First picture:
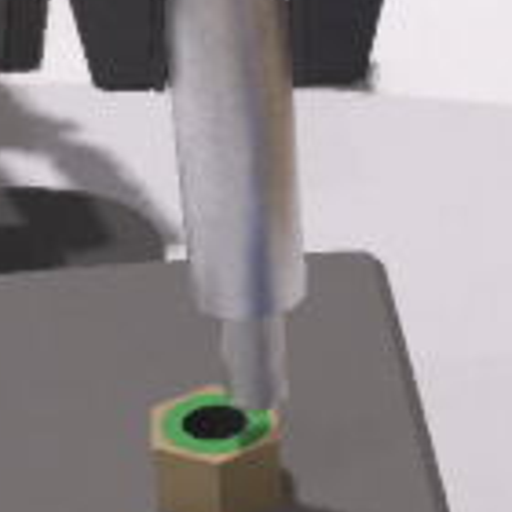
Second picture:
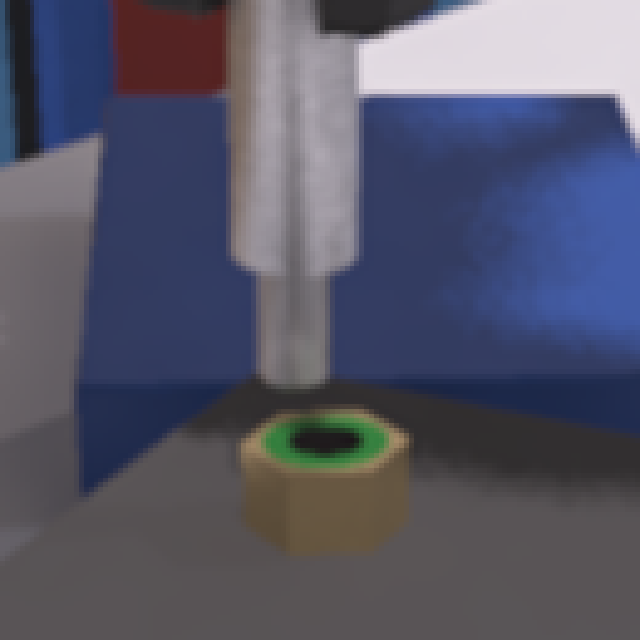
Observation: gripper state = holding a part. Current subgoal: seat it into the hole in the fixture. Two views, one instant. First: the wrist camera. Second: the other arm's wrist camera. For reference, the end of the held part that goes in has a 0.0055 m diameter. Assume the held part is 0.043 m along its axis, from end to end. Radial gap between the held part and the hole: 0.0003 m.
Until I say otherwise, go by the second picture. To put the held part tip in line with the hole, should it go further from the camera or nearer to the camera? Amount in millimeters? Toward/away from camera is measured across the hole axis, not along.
nearer, 3.7 mm

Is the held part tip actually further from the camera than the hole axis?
yes

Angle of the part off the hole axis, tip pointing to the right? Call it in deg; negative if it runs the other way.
-1.3

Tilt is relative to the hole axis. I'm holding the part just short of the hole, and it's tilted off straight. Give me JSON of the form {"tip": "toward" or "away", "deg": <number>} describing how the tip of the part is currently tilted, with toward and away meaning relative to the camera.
{"tip": "away", "deg": 1.5}

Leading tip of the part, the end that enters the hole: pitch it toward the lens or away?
Toward the lens
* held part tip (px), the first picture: (257, 400)
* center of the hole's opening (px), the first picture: (215, 422)
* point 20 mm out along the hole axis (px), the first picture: (203, 226)
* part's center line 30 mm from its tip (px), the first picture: (231, 83)
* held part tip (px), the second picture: (294, 381)
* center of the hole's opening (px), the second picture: (325, 441)
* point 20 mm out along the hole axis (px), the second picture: (321, 198)
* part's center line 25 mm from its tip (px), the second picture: (294, 76)
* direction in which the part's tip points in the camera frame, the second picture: [-0.05, 0.86, 0.50]
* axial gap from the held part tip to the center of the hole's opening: 3.5 mm
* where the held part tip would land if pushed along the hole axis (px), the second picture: (295, 422)
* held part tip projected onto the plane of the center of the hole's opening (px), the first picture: (258, 433)
